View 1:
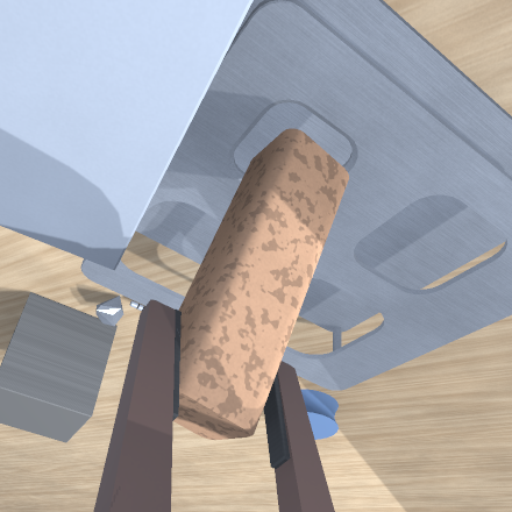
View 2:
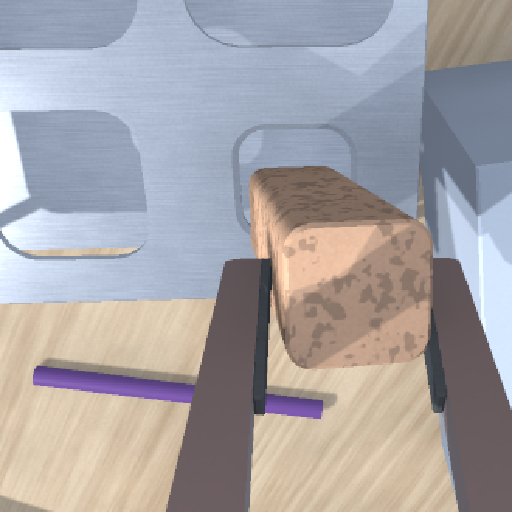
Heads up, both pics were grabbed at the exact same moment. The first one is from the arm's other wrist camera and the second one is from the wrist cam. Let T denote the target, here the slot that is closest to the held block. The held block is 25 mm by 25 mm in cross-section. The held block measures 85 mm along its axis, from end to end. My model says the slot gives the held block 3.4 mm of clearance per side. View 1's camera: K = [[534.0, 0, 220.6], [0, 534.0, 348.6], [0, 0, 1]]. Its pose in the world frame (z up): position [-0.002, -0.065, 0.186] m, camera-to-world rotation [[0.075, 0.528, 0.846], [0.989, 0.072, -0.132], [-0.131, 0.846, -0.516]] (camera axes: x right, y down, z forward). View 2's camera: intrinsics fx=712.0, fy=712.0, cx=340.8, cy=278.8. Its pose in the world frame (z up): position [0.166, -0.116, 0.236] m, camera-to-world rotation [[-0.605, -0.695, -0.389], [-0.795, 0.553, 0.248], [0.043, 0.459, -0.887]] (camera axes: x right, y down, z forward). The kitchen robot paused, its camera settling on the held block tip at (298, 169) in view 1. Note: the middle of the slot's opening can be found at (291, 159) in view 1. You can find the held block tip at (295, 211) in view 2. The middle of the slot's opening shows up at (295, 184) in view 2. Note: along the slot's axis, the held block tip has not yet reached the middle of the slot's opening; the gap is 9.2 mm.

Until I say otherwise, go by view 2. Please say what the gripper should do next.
Swing the held block's tail end 8 degrees left and 13 degrees away from the camera, pivoting on its tip. Shift the held block 5 mm toward the camera. Then push it straight in.

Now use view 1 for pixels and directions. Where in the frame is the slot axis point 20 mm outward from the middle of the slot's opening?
(286, 202)

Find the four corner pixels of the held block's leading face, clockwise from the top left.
(248, 164), (294, 123), (352, 175), (302, 208)

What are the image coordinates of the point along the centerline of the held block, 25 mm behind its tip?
(272, 231)

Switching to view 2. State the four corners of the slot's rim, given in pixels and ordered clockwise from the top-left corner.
(236, 131), (351, 129), (350, 234), (243, 236)

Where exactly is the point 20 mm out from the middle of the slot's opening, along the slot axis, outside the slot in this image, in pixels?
(294, 211)

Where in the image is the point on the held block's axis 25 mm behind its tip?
(308, 228)

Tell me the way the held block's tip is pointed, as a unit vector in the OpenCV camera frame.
[-0.19, -0.25, 0.95]

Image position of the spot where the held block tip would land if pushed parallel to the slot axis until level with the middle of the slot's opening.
(295, 199)

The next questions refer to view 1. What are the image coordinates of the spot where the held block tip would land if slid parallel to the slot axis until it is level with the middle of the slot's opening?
(300, 150)

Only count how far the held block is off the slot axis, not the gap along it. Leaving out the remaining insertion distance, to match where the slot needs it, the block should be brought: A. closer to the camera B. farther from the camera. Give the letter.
B

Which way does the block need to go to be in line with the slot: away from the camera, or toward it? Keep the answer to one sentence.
It needs to go away from the camera.
